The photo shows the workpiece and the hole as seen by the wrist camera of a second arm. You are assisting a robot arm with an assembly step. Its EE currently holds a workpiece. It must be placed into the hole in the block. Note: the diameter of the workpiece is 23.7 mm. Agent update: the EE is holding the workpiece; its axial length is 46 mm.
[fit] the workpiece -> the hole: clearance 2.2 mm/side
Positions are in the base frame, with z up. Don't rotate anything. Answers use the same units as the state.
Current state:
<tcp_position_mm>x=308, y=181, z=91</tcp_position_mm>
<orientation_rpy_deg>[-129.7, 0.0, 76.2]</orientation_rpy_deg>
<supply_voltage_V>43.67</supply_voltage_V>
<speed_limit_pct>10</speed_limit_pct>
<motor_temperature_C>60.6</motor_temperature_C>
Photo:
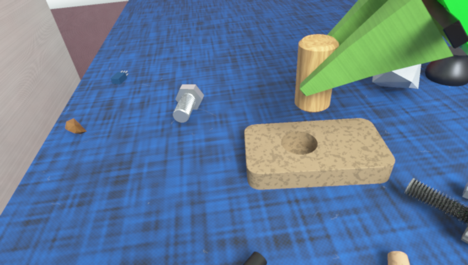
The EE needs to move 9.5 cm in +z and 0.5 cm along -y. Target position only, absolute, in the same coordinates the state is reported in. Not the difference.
x=308, y=176, z=186
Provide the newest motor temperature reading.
60.6 C
